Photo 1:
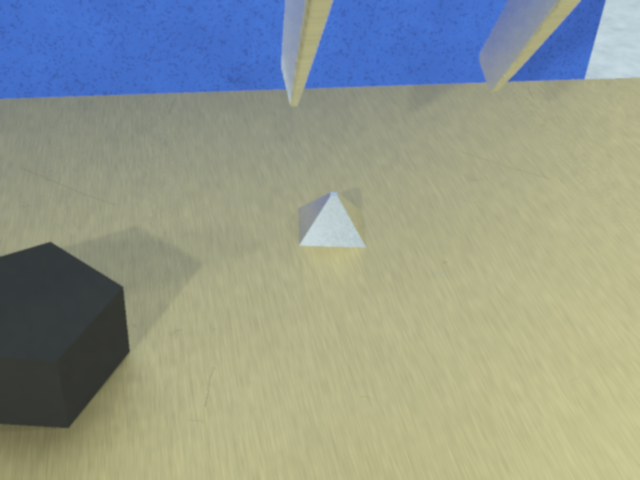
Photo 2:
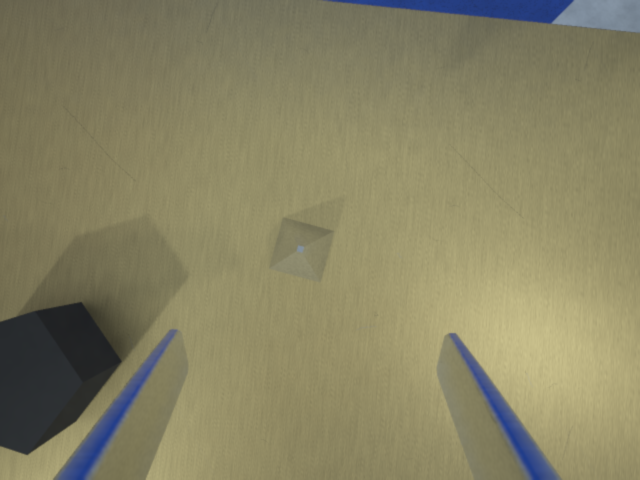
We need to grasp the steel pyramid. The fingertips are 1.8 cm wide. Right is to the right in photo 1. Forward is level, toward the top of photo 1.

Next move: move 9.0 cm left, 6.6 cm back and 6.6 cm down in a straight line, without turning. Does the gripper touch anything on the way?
Yes
